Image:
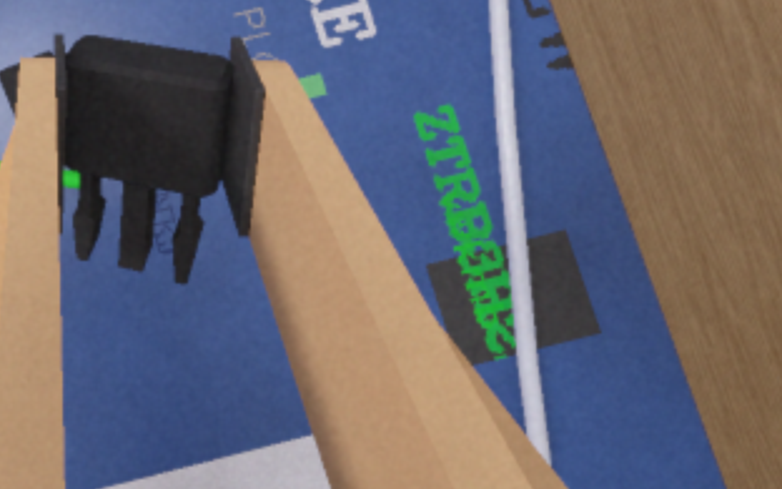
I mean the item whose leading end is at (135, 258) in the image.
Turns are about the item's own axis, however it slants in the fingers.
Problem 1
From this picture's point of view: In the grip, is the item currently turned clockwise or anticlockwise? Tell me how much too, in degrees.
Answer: 19° clockwise

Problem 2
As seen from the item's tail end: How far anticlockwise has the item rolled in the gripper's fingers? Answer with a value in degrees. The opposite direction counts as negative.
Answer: -19

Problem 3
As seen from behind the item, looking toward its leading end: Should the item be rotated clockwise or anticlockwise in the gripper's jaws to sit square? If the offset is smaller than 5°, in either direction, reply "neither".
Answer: Anticlockwise

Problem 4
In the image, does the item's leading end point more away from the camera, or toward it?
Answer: Away
